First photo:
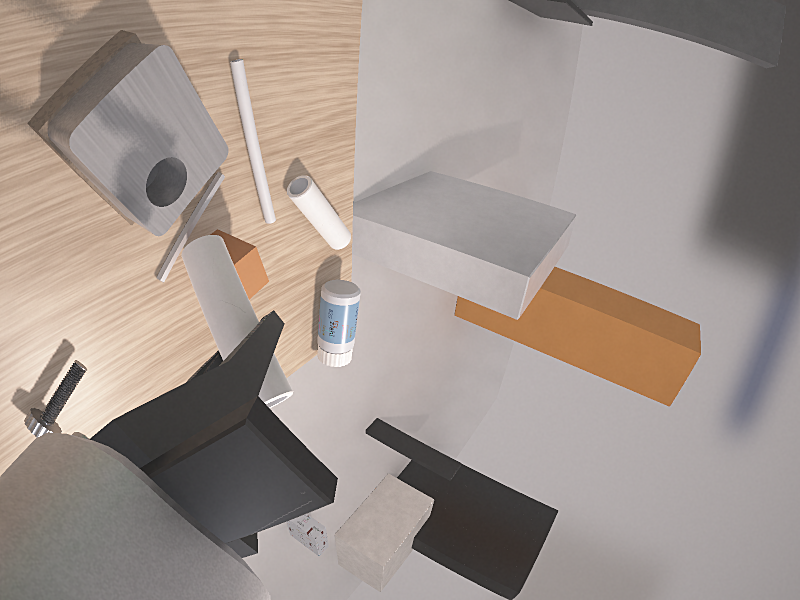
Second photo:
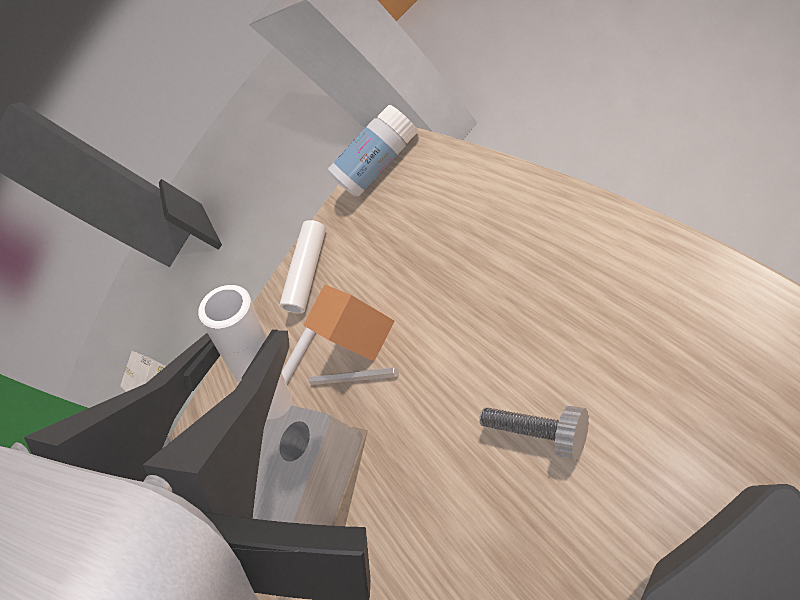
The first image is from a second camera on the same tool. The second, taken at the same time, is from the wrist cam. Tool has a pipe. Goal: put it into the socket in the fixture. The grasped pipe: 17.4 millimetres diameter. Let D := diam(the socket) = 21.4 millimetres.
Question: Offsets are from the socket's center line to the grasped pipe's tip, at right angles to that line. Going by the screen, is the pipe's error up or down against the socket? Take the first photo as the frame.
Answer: The error is down on the screen.
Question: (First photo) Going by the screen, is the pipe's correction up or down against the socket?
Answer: The correction is up on the screen.
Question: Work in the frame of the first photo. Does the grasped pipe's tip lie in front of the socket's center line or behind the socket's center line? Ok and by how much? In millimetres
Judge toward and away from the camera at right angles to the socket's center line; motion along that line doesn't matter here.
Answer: behind, 7 mm
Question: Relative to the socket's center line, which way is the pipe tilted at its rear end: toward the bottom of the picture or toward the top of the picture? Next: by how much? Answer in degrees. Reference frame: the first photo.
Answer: down, 33°
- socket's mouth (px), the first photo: [167, 182]
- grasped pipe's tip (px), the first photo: [202, 248]
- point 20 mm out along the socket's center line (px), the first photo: [195, 196]
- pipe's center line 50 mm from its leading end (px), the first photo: [253, 367]
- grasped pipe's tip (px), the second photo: [272, 400]
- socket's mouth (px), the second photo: [294, 441]
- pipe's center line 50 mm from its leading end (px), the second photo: [236, 331]
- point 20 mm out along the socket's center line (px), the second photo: [263, 426]
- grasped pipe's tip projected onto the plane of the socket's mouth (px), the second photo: [320, 426]
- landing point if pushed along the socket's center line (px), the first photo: [158, 222]
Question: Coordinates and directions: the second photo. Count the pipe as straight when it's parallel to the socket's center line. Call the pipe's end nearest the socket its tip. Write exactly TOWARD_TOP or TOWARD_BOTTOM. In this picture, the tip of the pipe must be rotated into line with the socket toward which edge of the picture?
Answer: TOWARD_TOP
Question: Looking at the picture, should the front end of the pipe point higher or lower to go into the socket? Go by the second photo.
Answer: higher
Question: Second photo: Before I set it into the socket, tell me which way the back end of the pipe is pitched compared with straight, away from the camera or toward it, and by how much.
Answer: Toward the camera by 30°
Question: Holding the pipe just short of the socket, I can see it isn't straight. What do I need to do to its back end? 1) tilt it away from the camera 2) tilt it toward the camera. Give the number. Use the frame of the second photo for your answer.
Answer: 1
